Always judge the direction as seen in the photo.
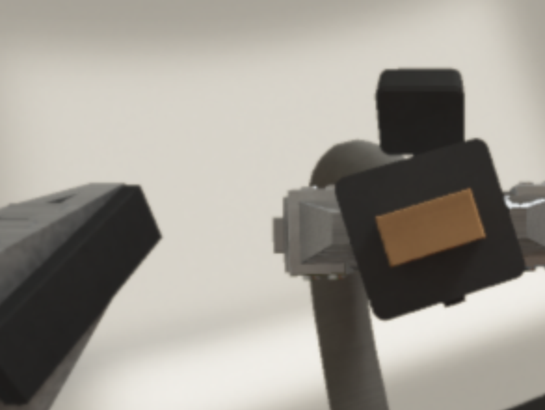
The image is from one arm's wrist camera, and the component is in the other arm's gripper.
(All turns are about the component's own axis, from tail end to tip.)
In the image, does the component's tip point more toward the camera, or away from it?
toward
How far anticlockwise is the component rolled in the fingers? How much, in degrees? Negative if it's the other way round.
16
